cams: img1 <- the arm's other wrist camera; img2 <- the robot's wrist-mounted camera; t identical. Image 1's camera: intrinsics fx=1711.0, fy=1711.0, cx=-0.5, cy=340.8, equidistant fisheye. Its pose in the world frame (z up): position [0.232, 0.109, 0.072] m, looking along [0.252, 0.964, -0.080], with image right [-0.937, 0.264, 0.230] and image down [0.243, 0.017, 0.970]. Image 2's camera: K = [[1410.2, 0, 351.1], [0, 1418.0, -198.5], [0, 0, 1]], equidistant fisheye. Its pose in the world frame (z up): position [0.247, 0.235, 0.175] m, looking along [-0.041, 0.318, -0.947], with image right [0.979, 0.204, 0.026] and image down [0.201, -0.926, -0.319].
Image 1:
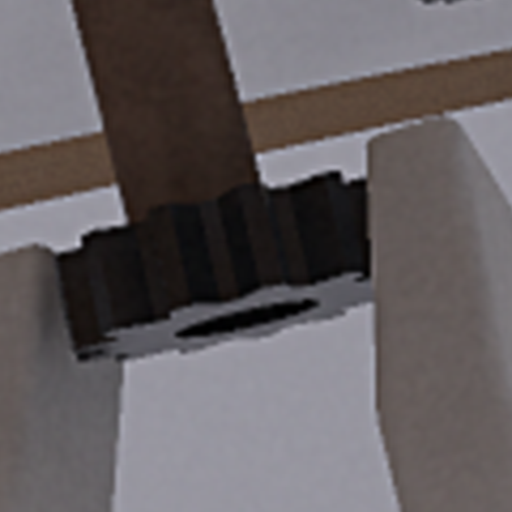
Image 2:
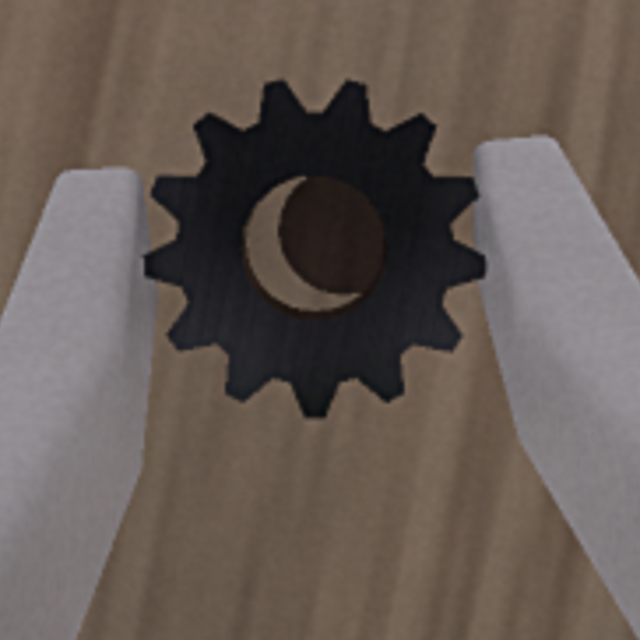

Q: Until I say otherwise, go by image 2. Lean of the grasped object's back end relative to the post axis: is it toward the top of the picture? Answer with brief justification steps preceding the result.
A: Leading end at (315, 243)
10 mm back along its center line: (314, 251)
If it were straight, that would be at (315, 241)
The difference has a component of 9.8 px toward the bottom of the picture
At about 13.17 px/mm, that's 9.8 / 13.17 = 0.7 mm
Its back end leans asin(0.7 / 10) = 4° that way, so its leading end points toward the top of the picture
So: no

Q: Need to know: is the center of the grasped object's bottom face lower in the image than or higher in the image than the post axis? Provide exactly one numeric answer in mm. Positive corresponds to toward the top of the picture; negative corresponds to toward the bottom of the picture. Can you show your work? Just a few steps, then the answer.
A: Leading end at (315, 243), post at (343, 230)
Gap along the axis ≈ 1.2 mm
Pushed straight on, it lands at (315, 243)
Its miss has a component of 13.1 px toward the bottom of the picture
Scale that way ≈ 11.93 px/mm
Offset = 13.1 / 11.93 = 1.1 mm
So: -1.1
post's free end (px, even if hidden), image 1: (198, 219)
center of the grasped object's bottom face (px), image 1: (225, 225)
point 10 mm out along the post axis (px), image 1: (230, 346)
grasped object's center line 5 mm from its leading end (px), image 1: (240, 289)
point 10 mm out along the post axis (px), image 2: (346, 227)
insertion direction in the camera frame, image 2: [-0.03, 0.32, 0.95]
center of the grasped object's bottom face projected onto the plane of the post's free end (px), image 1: (222, 210)
